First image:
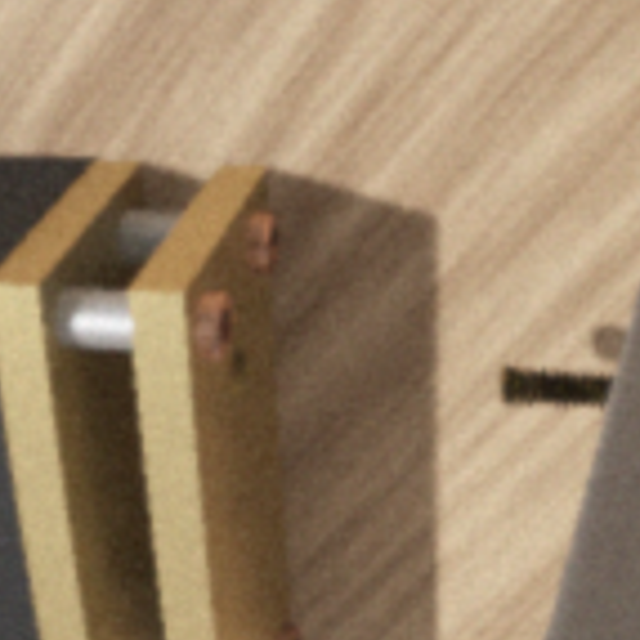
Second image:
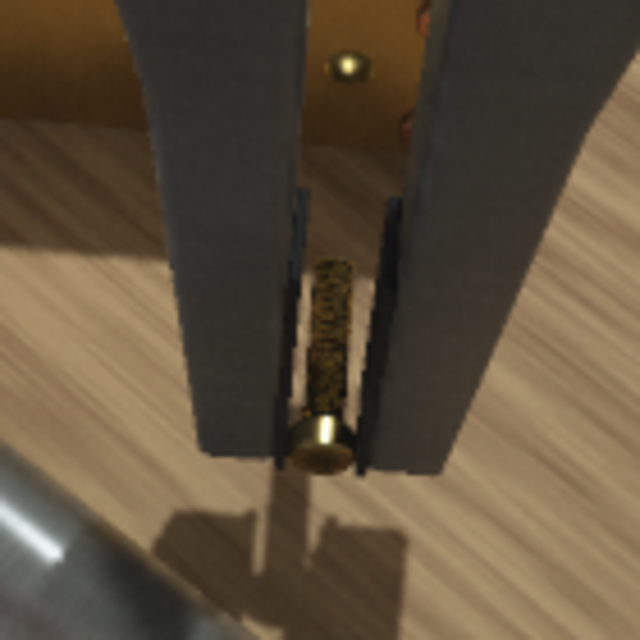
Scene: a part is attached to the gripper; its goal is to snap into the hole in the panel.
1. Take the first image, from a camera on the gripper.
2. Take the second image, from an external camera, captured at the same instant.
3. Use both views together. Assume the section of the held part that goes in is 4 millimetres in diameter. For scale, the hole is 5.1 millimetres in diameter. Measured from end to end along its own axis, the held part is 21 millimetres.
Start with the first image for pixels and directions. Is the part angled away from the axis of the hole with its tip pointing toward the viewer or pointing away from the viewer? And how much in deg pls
0°

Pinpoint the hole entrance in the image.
[238, 364]

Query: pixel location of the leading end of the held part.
[500, 384]

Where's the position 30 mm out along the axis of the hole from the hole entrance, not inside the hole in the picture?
[564, 386]

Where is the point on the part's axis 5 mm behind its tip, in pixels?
[556, 387]

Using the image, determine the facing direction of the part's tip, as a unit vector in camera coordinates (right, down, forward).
[-1.00, -0.06, 0.01]

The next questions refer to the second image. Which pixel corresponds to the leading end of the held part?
[334, 265]

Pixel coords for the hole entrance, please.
[350, 68]

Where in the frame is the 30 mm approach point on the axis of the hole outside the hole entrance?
[330, 319]

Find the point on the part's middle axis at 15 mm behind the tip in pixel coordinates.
[324, 404]

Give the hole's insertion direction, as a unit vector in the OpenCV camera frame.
[0.09, -0.83, 0.55]

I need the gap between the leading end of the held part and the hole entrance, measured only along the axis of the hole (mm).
24.2 mm

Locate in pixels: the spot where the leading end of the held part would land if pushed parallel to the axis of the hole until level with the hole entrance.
[350, 65]

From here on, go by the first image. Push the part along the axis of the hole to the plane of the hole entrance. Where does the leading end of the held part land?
[237, 367]
